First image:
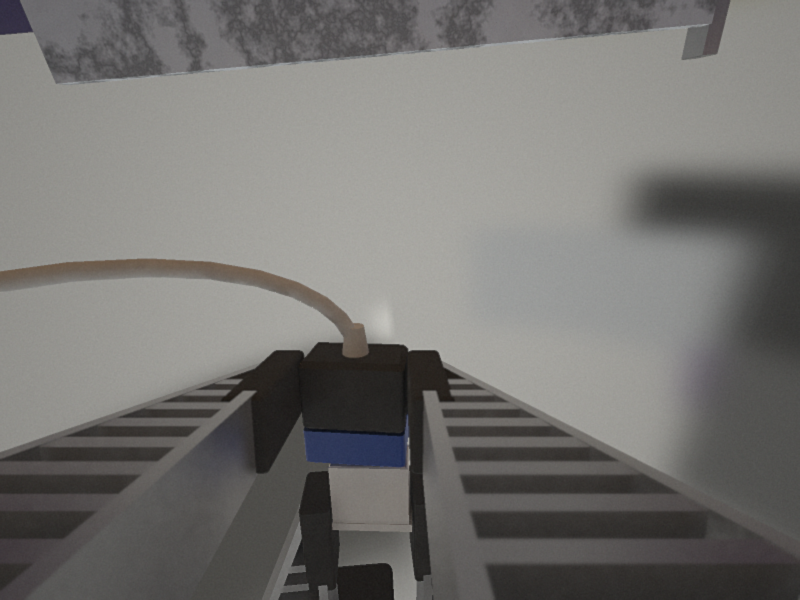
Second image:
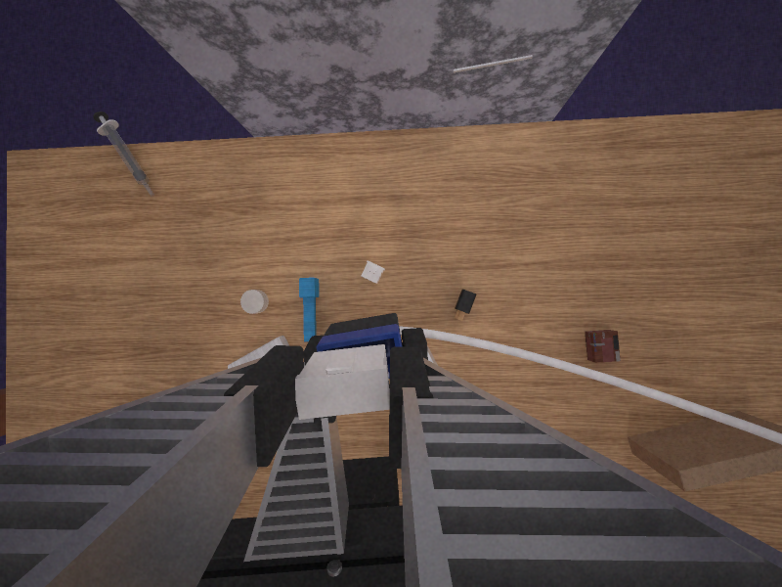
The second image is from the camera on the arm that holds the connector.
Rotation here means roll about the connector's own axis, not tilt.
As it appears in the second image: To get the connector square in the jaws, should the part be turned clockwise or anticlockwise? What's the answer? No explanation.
clockwise
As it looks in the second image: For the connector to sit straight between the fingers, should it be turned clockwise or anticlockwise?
clockwise
